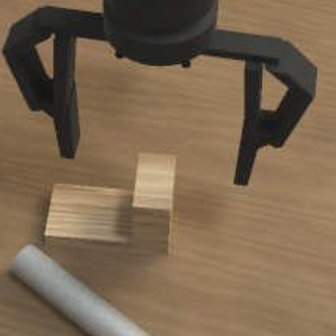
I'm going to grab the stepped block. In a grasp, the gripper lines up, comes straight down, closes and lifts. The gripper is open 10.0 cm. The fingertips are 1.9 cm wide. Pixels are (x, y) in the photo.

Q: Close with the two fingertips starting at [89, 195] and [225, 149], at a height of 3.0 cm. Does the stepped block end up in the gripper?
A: No.
